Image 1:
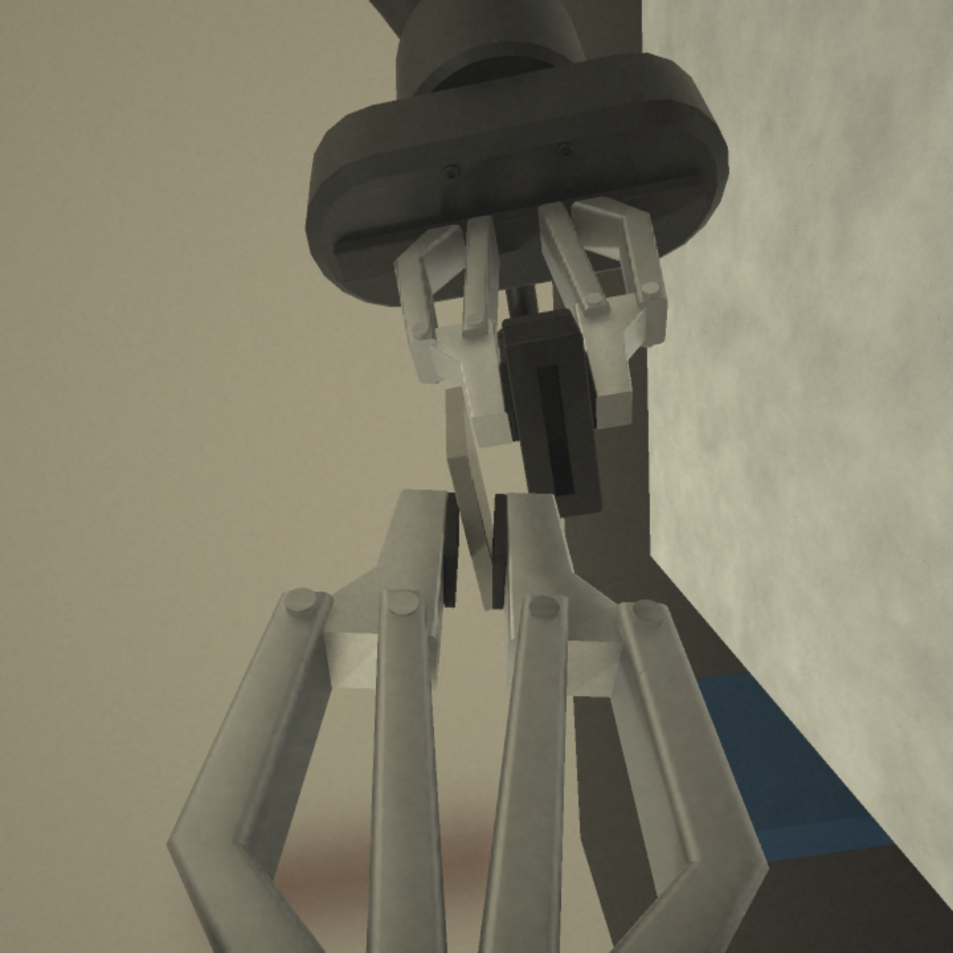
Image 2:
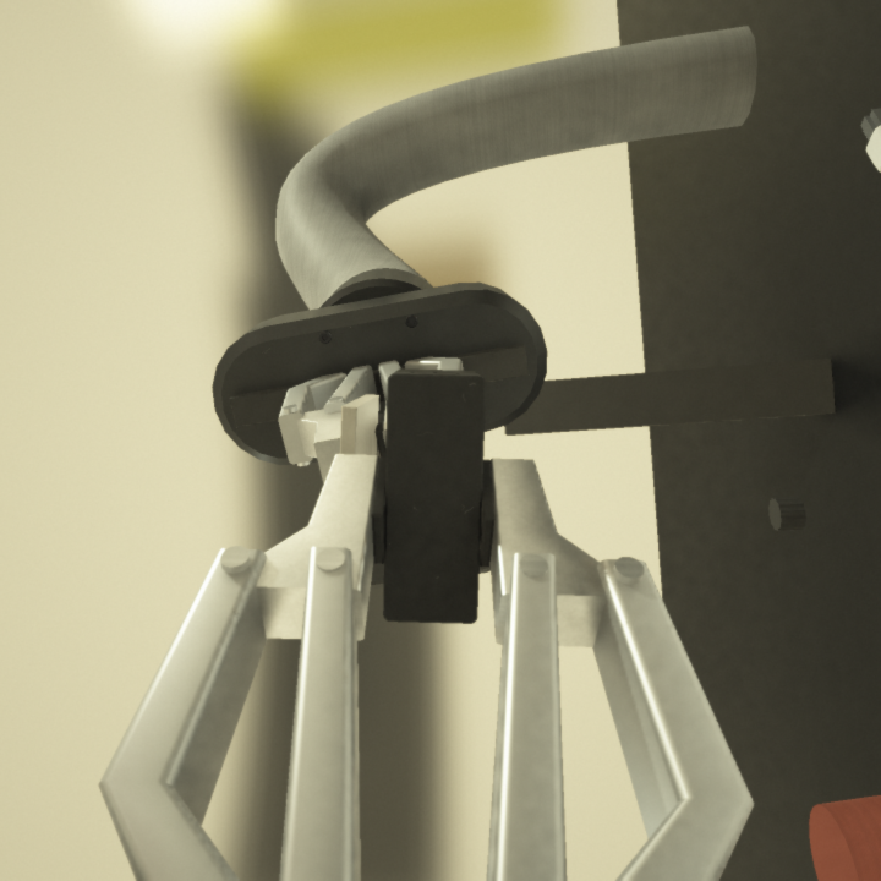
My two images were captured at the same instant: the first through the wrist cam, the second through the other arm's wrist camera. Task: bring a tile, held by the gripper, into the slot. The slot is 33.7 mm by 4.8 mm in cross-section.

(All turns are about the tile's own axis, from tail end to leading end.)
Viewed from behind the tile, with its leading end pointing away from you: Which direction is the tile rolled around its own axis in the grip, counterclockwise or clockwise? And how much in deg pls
counterclockwise, 13°

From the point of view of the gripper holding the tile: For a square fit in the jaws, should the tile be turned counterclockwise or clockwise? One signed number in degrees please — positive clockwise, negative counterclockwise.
13

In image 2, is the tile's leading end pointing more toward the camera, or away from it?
toward
